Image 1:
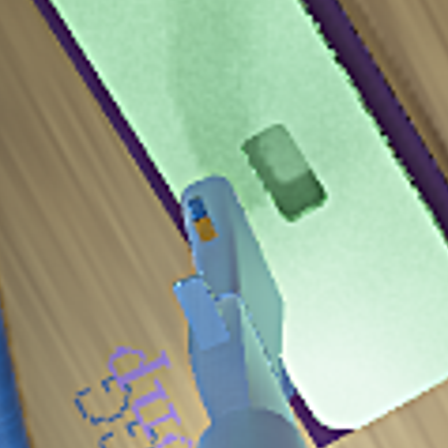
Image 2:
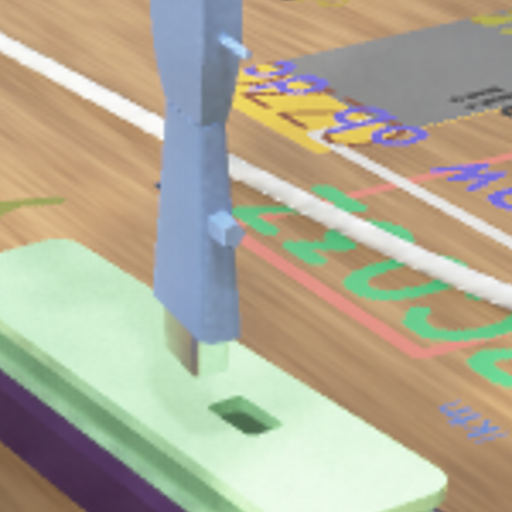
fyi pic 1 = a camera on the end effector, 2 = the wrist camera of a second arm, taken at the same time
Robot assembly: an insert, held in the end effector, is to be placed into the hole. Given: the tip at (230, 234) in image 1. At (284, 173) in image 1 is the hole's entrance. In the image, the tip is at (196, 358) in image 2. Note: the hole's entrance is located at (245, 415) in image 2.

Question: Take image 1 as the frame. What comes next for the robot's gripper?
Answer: Tilt the insert's back end 2° towards the camera, pivoting on its tip. Roll it 8° counterclockwise, as seen from its back end. Shift the insert 6.7 mm right and 3.6 mm towards the camera. Then slide it straight in.
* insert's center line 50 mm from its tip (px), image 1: (249, 414)
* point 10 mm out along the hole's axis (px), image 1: (287, 195)
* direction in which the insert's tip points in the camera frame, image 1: [-0.02, -0.23, 0.97]
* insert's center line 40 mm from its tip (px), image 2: (195, 65)
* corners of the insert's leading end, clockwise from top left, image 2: (164, 346), (197, 338), (228, 370), (194, 378)
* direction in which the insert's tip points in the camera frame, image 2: [0.06, 0.82, 0.57]
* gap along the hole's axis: 11.0 mm
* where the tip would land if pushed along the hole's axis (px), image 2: (198, 431)
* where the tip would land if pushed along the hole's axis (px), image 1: (229, 207)
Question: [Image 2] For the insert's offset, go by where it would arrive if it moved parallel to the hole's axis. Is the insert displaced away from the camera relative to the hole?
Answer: No
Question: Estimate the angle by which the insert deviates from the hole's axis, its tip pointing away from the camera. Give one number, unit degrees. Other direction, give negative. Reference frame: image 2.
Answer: +2
